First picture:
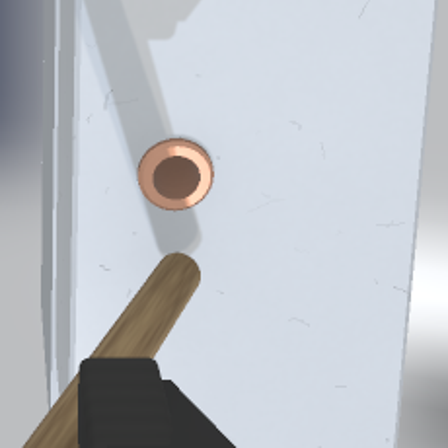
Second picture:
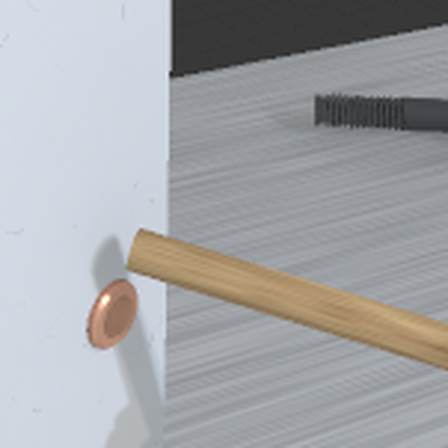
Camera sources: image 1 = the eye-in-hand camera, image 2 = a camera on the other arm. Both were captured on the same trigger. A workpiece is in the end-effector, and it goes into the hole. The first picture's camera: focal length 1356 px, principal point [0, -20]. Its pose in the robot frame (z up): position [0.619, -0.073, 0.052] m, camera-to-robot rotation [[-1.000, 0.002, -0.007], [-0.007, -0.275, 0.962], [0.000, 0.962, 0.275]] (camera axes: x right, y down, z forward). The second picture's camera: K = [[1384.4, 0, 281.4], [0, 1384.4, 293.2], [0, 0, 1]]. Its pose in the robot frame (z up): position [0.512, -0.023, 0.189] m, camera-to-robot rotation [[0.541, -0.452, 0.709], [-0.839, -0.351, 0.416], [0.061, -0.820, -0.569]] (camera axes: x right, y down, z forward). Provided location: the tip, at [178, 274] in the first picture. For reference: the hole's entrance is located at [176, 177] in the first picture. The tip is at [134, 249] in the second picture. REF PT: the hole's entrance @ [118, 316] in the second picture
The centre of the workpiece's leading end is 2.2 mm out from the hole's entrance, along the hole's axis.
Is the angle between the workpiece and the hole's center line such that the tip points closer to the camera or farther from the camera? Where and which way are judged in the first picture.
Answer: farther
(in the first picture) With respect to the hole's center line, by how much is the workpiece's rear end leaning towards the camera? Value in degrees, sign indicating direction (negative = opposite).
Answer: 15
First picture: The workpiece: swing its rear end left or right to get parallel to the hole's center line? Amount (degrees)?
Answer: 16° right
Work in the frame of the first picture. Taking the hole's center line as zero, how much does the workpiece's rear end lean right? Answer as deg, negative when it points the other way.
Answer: -16
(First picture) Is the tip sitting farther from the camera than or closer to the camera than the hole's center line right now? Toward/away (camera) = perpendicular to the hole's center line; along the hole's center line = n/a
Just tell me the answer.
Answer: farther
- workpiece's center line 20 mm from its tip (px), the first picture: [128, 348]
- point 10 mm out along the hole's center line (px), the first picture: [191, 224]
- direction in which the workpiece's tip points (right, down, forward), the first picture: [0.34, -0.11, 0.94]
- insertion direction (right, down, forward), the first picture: [-0.01, -0.27, 0.96]
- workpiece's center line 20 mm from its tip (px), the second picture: [332, 311]
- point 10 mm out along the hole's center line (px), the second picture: [198, 353]
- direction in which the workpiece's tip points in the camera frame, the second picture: [-0.95, -0.30, 0.06]
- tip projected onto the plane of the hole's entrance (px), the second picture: [115, 241]
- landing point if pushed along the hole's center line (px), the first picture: [175, 263]
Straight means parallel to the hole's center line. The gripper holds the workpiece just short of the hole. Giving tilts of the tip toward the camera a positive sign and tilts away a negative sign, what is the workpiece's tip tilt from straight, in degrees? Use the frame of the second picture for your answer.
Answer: +21°
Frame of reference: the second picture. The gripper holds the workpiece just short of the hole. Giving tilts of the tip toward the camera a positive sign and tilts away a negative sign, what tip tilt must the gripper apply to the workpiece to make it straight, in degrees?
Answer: -21°
